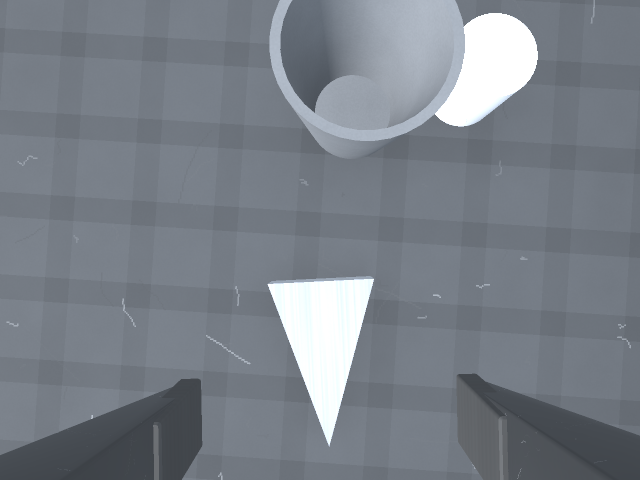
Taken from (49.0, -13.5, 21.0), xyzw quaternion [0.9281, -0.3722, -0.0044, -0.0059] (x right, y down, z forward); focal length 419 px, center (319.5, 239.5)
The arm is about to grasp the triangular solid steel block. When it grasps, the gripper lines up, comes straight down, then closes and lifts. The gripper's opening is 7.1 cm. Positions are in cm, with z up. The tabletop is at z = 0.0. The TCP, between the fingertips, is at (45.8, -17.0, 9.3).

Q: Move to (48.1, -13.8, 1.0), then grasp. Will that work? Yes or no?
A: No

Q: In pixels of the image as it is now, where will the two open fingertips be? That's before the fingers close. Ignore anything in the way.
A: (241, 260) and (390, 257)

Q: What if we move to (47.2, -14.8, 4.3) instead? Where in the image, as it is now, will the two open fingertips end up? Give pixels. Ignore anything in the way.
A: (225, 298) and (403, 294)

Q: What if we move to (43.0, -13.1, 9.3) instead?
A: (34, 381) and (286, 376)
